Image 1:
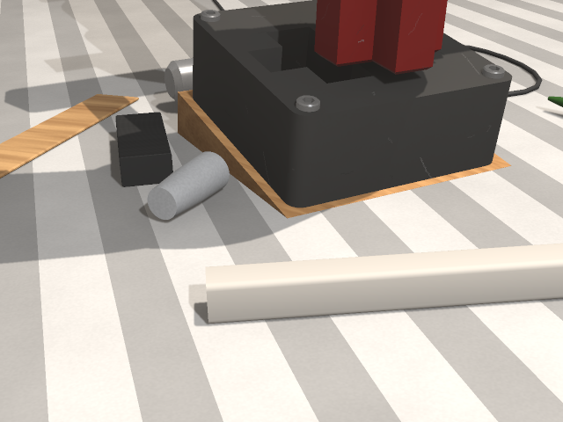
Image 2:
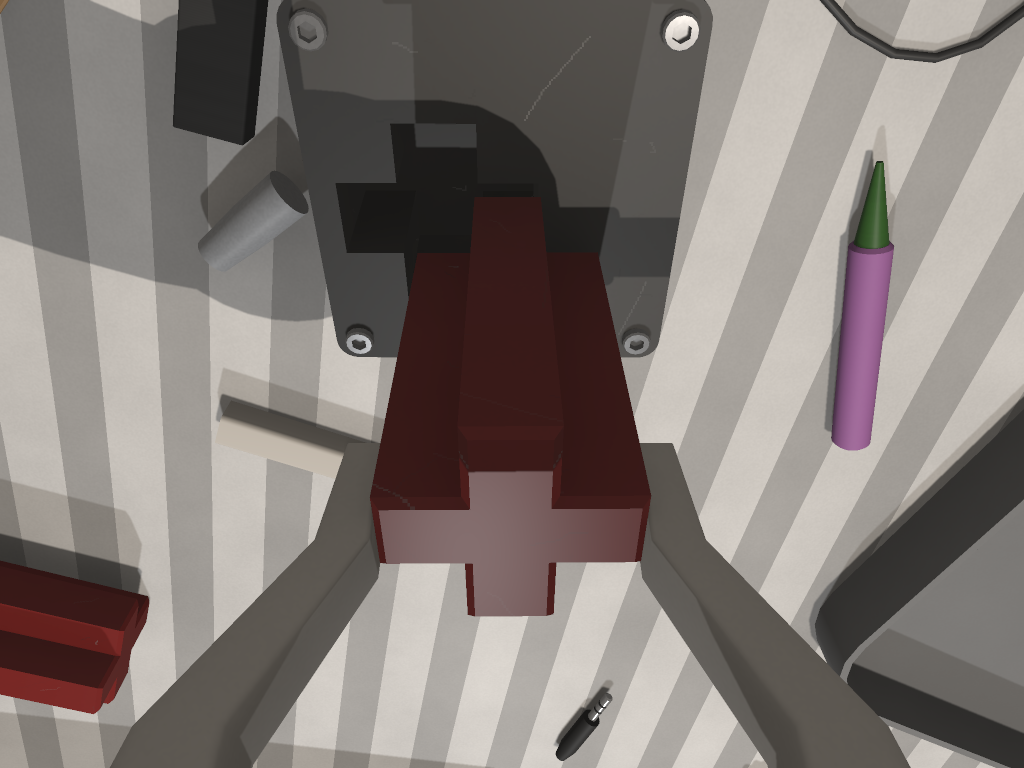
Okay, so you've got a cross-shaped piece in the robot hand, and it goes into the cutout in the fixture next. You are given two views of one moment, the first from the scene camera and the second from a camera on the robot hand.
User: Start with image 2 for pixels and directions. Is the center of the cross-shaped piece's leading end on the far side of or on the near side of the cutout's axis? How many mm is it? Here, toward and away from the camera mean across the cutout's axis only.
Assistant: far side, 11.0 mm
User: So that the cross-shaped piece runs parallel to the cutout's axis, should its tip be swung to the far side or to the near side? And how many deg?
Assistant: near side, 5 deg
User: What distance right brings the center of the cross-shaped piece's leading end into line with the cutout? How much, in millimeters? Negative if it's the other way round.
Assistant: -15.1
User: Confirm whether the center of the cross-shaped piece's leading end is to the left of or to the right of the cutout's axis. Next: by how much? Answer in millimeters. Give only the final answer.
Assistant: right, 15.1 mm
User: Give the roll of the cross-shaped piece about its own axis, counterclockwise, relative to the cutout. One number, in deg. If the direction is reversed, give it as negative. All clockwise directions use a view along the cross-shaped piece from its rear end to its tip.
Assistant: 0
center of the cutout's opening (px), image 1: (317,53)
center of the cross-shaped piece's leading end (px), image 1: (378,53)
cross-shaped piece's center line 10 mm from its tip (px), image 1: (381,21)
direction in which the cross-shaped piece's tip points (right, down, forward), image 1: [-0.03, 0.87, 0.48]
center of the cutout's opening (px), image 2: (439,219)
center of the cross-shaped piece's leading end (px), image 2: (507,277)
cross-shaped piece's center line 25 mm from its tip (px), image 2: (508,342)
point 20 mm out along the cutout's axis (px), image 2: (431,273)
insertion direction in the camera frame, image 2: [0.00, -0.66, 0.75]
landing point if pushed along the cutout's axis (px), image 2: (507,270)
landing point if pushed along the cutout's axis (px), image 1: (376,62)
